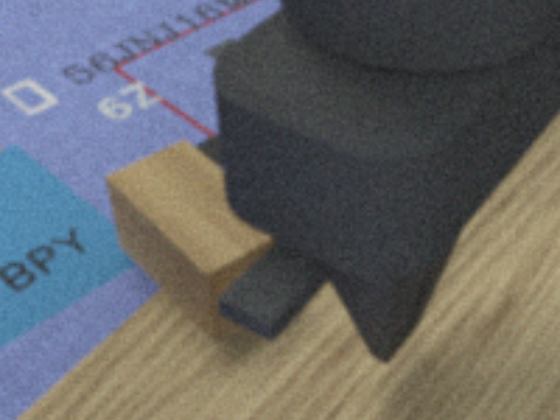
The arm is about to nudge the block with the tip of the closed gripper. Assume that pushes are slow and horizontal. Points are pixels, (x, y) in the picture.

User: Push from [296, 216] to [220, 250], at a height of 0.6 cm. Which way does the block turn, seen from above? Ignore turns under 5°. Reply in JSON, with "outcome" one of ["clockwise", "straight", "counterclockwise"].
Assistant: {"outcome": "straight"}
